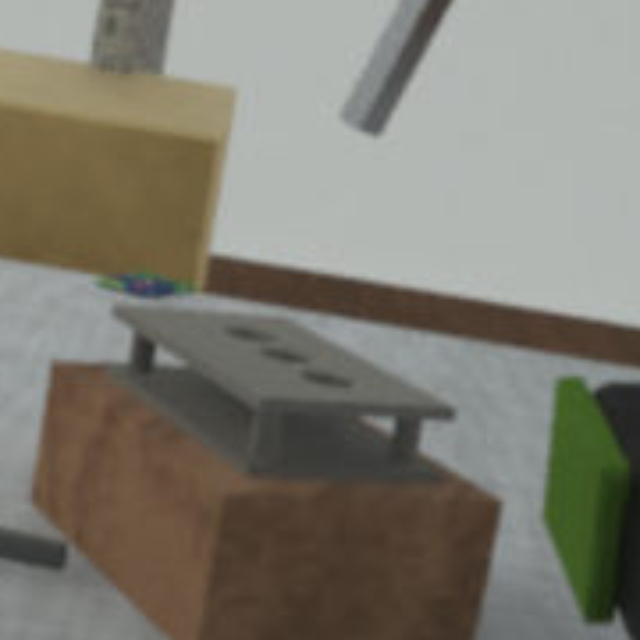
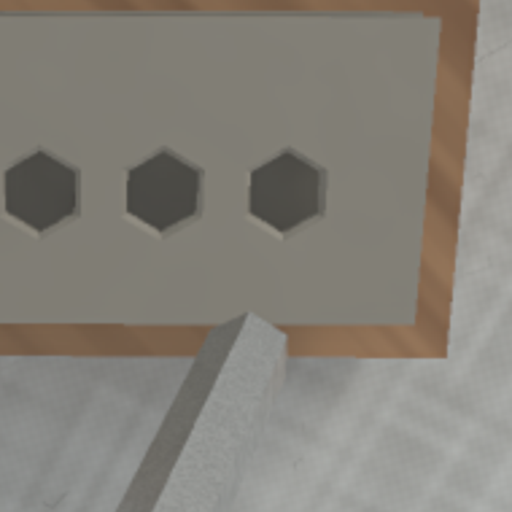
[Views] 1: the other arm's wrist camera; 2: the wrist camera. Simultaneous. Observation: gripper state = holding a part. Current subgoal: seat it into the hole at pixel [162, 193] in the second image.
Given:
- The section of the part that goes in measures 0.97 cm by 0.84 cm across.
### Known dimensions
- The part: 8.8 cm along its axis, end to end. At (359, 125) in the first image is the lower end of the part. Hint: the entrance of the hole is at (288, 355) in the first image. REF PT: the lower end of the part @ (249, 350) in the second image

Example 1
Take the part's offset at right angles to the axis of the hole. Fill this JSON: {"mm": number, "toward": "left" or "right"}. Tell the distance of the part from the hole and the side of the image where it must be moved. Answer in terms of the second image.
{"mm": 7.3, "toward": "left"}
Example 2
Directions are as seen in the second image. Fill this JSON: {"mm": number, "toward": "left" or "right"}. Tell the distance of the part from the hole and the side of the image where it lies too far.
{"mm": 7.3, "toward": "right"}
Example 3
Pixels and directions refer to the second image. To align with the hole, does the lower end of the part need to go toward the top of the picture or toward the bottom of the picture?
Up
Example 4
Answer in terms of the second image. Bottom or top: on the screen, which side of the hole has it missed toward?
bottom
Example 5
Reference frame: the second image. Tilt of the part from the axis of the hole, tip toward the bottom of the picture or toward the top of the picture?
Up
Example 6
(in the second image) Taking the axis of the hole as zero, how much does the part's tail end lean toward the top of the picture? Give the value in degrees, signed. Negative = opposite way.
-10
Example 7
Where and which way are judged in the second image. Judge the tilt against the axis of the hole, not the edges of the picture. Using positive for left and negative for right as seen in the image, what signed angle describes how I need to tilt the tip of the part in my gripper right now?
16°
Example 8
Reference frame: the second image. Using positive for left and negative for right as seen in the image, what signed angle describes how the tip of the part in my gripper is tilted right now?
-16°
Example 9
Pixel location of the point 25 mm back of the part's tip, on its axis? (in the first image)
(423, 5)
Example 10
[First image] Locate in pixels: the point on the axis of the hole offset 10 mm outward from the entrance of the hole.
(297, 302)
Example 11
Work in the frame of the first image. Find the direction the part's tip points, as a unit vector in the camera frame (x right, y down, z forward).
[-0.42, 0.84, 0.36]
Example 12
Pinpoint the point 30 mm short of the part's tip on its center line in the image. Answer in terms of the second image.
(190, 476)
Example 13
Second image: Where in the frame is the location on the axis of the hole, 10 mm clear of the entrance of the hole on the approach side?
(167, 205)
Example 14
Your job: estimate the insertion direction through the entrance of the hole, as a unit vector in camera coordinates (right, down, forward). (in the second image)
[0.01, -0.38, 0.92]
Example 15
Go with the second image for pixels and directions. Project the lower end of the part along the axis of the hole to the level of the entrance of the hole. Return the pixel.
(215, 273)
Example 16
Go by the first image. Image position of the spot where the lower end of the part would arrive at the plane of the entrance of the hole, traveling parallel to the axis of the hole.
(318, 348)
